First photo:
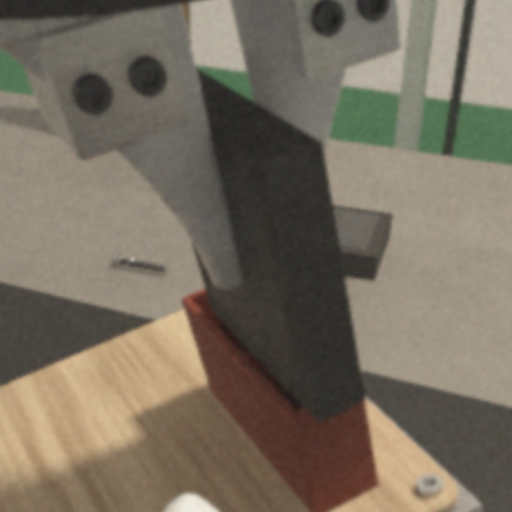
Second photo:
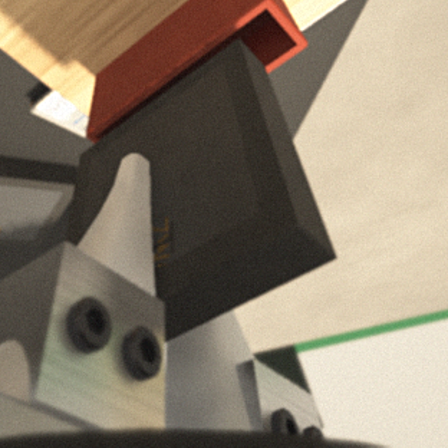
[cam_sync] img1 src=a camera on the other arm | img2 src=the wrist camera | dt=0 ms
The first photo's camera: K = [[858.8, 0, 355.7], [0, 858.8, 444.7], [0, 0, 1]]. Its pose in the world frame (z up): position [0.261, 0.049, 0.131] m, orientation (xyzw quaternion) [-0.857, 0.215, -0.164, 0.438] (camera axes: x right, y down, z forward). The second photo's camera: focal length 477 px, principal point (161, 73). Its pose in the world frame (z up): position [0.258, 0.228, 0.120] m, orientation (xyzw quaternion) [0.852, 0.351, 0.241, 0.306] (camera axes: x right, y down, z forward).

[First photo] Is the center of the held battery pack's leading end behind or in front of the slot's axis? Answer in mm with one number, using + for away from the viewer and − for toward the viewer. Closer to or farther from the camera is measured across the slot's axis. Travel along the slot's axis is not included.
-6.9
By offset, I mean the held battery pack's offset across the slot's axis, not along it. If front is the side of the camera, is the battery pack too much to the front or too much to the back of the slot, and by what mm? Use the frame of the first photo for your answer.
Too much to the front, 6.9 mm.
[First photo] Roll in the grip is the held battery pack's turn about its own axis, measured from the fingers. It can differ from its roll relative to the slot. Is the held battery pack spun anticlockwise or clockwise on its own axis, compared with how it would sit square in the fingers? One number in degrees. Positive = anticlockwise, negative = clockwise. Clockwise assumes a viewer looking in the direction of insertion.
0.0
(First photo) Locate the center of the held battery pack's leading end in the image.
(281, 352)
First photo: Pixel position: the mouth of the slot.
(263, 337)
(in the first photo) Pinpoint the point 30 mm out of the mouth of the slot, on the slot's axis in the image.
(229, 204)
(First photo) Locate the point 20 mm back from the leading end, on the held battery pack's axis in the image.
(261, 265)
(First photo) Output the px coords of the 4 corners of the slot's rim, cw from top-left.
(190, 297), (237, 278), (351, 384), (295, 411)
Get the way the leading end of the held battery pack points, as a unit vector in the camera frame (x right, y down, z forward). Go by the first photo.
[0.14, 0.73, 0.67]
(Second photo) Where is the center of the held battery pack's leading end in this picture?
(167, 112)
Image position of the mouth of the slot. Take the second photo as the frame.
(190, 93)
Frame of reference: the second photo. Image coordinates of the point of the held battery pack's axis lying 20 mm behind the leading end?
(170, 173)
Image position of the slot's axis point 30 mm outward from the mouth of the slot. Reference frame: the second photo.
(201, 190)
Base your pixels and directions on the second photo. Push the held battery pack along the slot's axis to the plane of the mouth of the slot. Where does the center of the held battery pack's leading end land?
(167, 112)
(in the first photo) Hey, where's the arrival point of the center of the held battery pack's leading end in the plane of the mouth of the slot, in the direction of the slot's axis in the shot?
(282, 352)
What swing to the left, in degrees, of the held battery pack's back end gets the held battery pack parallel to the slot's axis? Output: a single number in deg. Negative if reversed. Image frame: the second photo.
0.0
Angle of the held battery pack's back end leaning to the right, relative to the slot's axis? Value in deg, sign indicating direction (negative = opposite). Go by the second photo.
0.0
